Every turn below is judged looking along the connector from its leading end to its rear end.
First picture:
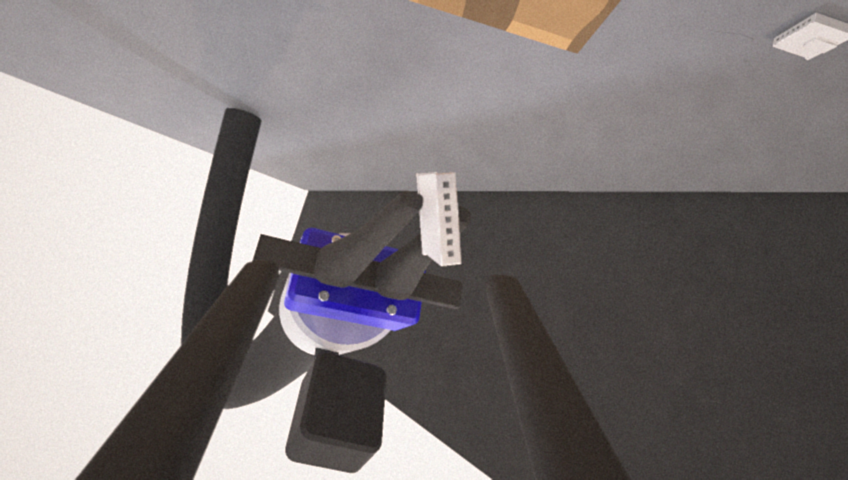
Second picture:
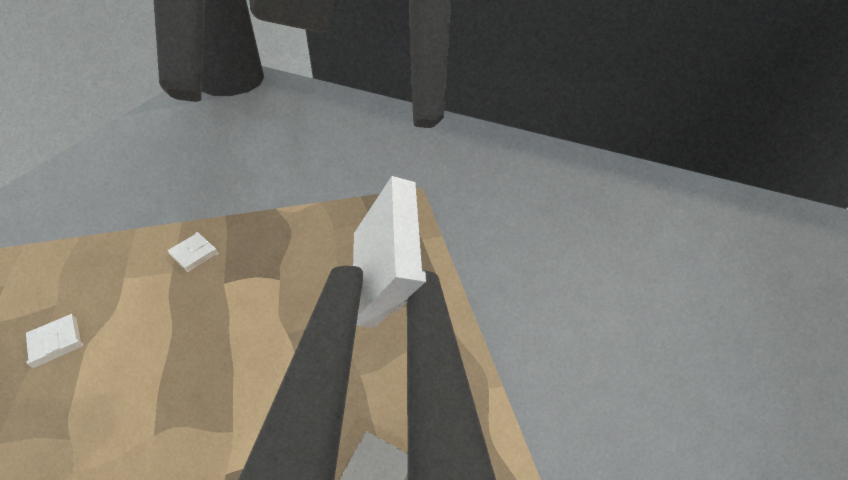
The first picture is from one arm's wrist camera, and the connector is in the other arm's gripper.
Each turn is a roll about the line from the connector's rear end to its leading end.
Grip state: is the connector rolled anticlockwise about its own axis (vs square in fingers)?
yes
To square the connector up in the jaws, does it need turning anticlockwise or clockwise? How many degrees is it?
clockwise, 21 degrees
